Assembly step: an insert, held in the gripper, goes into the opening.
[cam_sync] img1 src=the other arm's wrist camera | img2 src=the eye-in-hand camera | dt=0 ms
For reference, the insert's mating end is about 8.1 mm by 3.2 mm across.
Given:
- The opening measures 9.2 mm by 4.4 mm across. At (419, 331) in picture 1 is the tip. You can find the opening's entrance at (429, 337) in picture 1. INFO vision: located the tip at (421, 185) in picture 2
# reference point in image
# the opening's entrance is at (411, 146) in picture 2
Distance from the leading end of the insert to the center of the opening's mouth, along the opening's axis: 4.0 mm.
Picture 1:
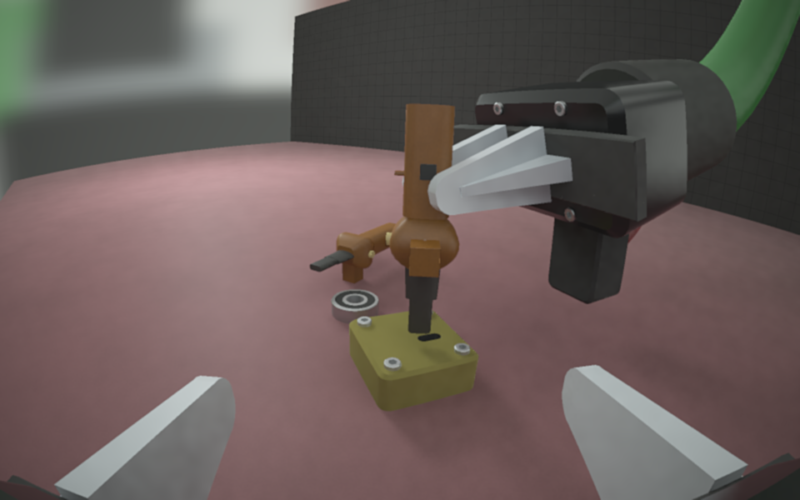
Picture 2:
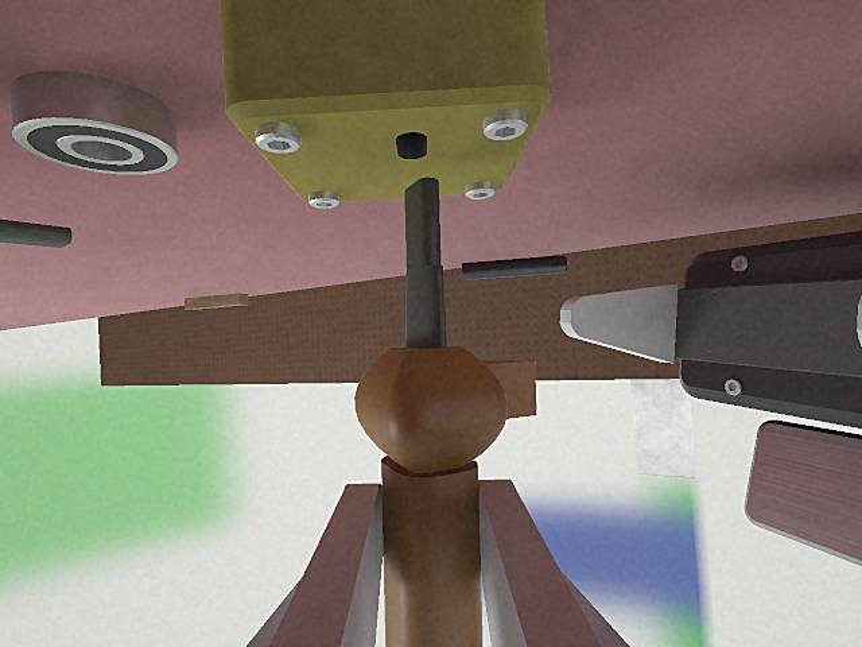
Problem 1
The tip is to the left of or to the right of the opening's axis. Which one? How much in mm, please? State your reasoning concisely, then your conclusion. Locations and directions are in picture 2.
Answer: Tip at (421, 185), opening at (411, 146)
Gap along the axis ≈ 4.0 mm
Pushed straight in, it lands at (419, 159)
Its miss has a component of 6.7 px to the right
Scale that way ≈ 6.74 px/mm
Offset = 6.7 / 6.74 = 1.0 mm
=> 1.0 mm right
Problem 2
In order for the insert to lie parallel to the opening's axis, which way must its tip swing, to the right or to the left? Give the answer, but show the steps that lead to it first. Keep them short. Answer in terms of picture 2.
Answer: Tip at (421, 185)
50 mm back along its center line: (429, 515)
If it were straight, that would be at (442, 514)
The difference has a component of 12.9 px to the left
At about 6.64 px/mm, that's 12.9 / 6.64 = 1.9 mm
Its back end leans asin(1.9 / 50) = 2° that way, so its tip points to the right
=> left
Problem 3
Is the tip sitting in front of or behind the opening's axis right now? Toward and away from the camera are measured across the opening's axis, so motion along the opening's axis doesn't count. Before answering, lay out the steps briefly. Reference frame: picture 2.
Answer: Picture 2: tip at (421, 185), opening at (411, 146)
Picture 1: tip at (419, 331), opening at (429, 337)
Let g be the gap along the axis, d the offset away from picture 2's camera, and s the offset to the right in picture 2
s ≈ 1.0 mm
In picture 2 it looks 5.6 mm out along the axis: 0.92 g + 0.39 d = 5.6
In picture 1 it looks -3.8 mm across the axis (right is positive): -0.87 d + 0.49 s = -3.8
Solving: g = 4.0 mm, d = 4.9 mm
=> behind
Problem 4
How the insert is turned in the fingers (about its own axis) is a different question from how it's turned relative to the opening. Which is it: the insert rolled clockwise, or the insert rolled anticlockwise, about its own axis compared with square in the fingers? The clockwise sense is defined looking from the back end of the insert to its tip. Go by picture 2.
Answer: clockwise
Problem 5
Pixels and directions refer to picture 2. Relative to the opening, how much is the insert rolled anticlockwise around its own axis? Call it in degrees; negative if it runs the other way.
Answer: -26
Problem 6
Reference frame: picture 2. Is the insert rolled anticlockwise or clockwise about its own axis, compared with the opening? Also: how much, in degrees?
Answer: 26° clockwise
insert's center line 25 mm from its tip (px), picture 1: (423, 265)
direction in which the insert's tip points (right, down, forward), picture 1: [-0.03, 0.95, 0.30]
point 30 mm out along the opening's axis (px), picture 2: (425, 356)
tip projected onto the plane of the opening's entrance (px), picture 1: (418, 341)
